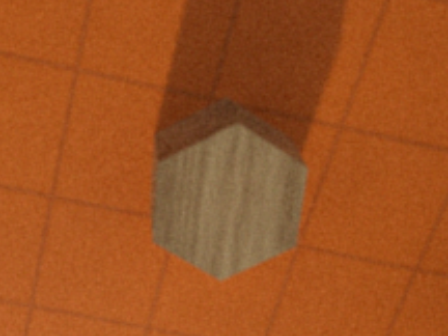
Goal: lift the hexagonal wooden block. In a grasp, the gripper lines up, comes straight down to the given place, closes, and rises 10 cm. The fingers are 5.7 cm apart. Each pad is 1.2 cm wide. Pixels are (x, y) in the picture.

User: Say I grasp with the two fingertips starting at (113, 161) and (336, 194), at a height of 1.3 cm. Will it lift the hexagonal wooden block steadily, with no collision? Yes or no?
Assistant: Yes
